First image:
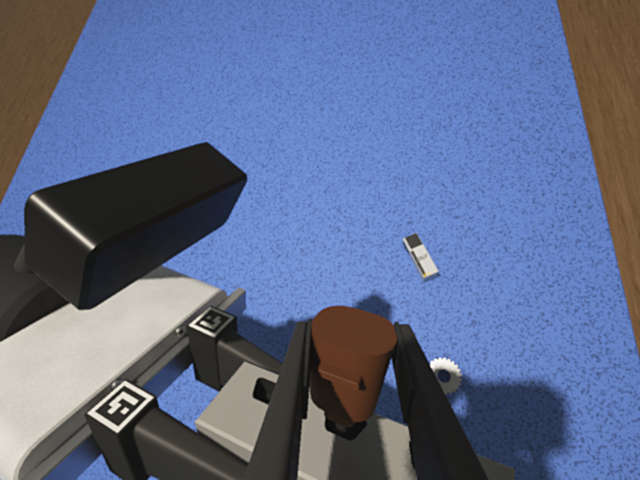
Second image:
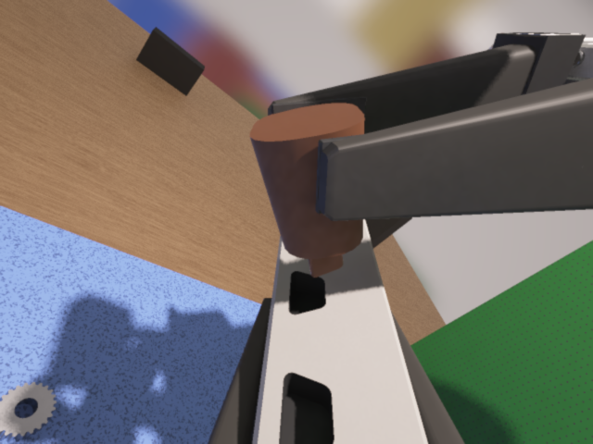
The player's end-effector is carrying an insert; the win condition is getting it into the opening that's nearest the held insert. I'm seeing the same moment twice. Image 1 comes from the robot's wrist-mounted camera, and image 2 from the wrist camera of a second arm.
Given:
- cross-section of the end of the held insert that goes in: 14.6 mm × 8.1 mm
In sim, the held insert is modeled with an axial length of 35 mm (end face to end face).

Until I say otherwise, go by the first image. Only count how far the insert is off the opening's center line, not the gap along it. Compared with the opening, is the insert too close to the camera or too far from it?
Too close
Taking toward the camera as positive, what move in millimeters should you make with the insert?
-4 mm
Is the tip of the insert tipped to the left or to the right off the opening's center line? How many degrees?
Left, 5°
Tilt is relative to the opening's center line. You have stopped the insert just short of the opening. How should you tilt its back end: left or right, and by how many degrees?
Left, 5°
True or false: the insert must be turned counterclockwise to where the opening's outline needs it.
False
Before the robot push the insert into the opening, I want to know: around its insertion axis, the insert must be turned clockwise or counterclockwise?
Clockwise
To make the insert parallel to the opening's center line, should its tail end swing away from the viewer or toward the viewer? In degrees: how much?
Toward, 9°
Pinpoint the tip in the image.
(340, 414)
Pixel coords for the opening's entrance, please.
(342, 423)
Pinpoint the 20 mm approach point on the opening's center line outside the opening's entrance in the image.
(344, 386)
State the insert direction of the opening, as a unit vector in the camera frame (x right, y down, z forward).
[0.00, 0.88, 0.47]
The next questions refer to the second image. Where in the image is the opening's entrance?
(307, 291)
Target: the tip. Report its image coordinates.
(325, 257)
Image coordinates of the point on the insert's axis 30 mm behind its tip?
(308, 142)
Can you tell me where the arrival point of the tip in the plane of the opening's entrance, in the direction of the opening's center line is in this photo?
(323, 290)
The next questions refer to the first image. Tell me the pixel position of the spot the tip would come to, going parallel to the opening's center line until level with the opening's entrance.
(339, 435)
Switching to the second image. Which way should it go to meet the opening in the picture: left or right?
Left
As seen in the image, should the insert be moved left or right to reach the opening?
Left
